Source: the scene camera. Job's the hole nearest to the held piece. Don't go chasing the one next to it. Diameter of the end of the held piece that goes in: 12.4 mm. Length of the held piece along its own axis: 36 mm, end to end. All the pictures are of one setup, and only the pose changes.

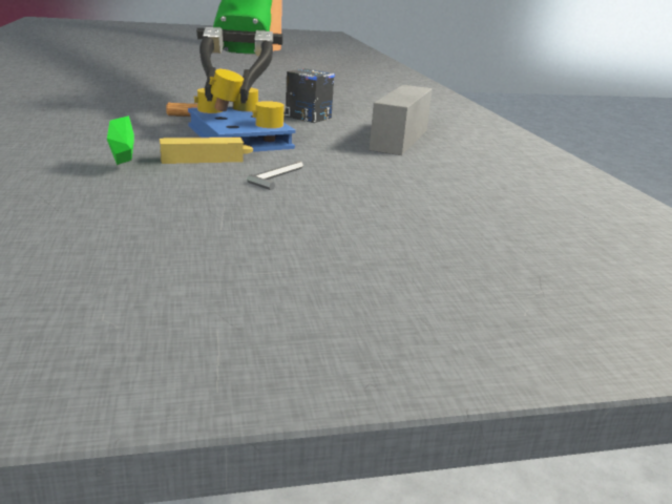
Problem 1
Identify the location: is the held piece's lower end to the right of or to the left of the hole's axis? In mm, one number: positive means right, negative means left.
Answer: 0
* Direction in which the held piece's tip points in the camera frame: [-0.33, 0.80, 0.50]

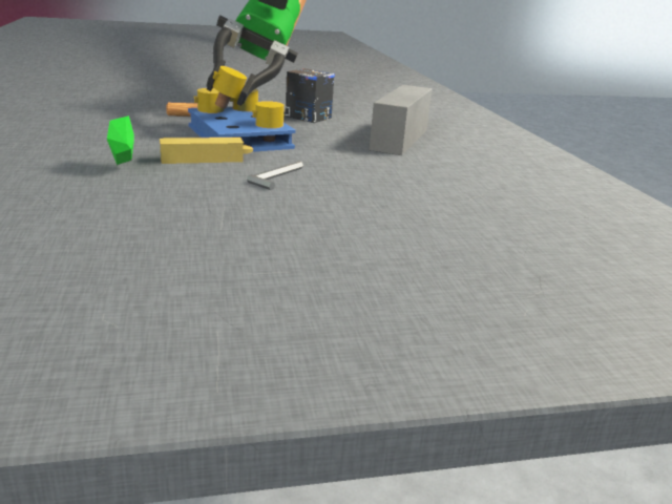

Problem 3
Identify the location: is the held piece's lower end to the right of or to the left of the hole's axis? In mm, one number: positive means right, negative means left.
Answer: 0
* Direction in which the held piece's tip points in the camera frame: [-0.43, 0.82, 0.38]

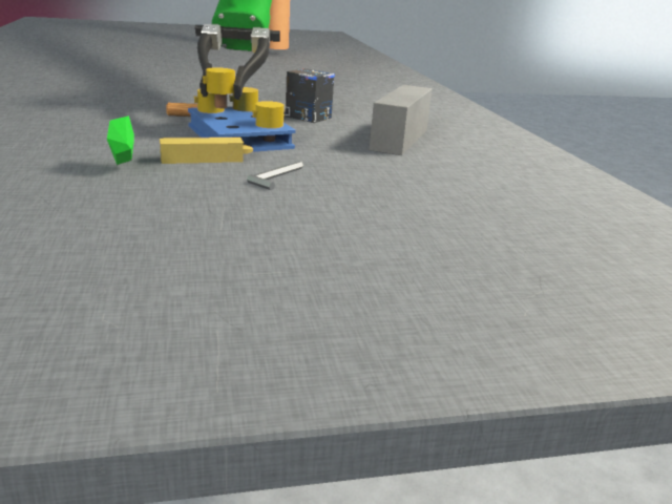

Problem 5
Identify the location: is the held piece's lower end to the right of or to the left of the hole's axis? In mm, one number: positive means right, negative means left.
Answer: 0
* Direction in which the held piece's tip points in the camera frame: [-0.07, 0.90, 0.42]

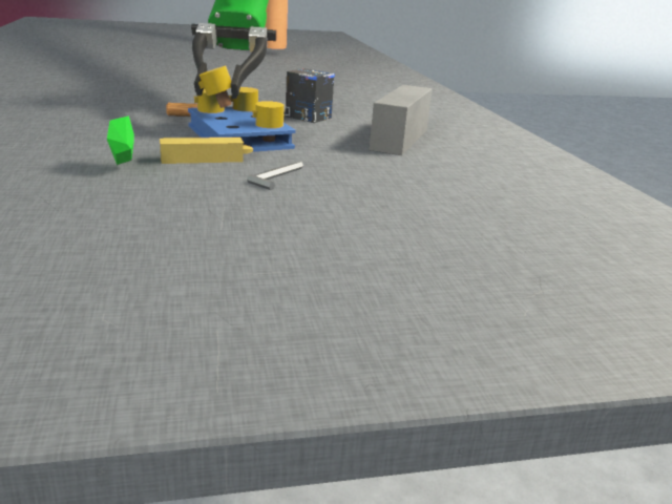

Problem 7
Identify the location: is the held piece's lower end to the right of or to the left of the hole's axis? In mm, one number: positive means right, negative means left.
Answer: 5
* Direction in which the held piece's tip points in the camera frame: [0.30, 0.88, 0.37]

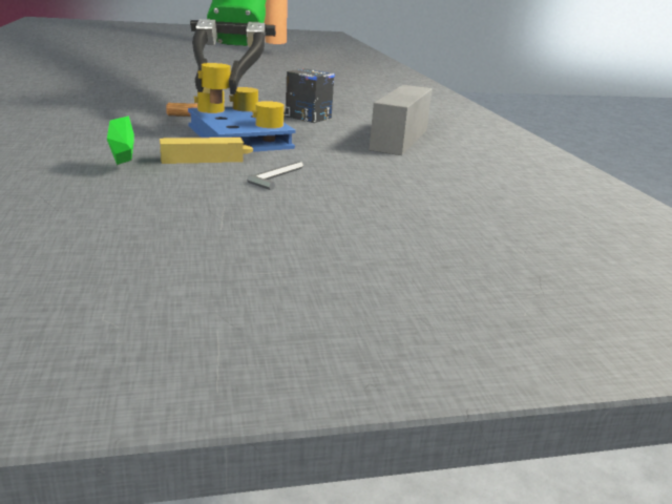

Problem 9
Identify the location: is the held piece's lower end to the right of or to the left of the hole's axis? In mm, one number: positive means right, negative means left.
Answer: -5
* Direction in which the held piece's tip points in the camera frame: [-0.08, 0.91, 0.42]

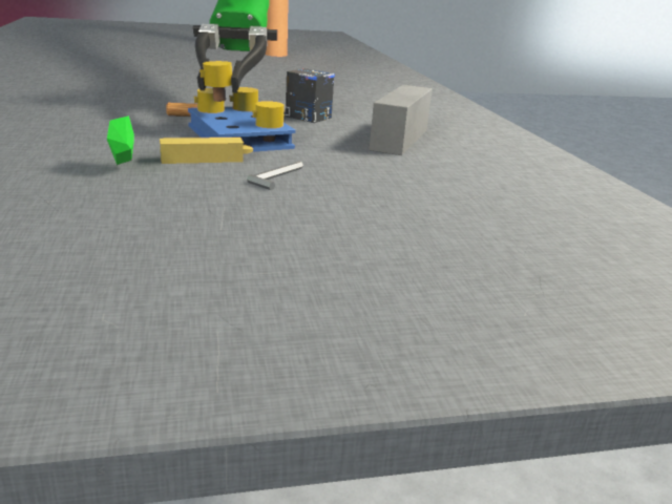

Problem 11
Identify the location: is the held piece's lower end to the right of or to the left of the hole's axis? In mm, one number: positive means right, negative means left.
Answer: -1
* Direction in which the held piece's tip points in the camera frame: [-0.01, 0.90, 0.43]

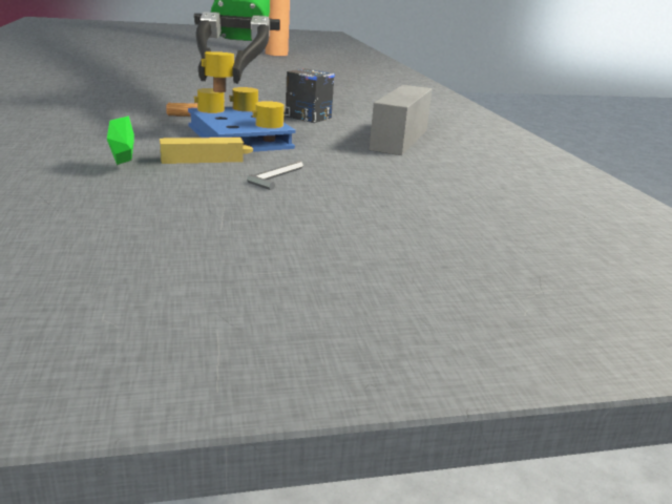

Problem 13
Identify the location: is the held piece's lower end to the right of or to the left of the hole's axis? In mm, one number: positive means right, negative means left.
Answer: -1
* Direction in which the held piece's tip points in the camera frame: [-0.07, 0.92, 0.38]

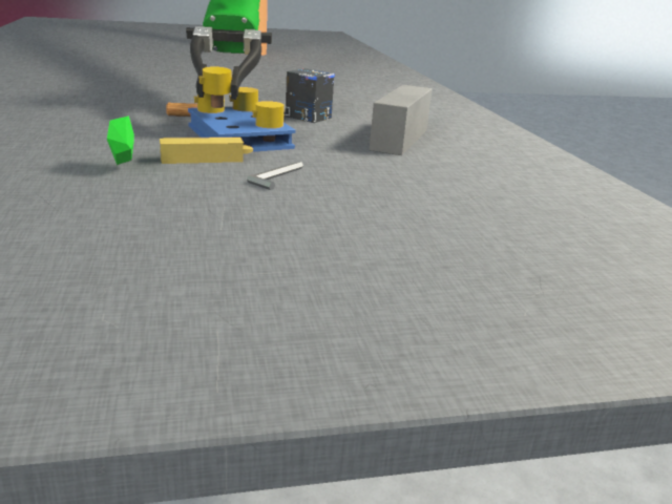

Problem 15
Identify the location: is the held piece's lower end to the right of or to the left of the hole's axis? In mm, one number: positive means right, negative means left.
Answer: -4
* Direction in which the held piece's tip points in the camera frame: [-0.08, 0.87, 0.49]
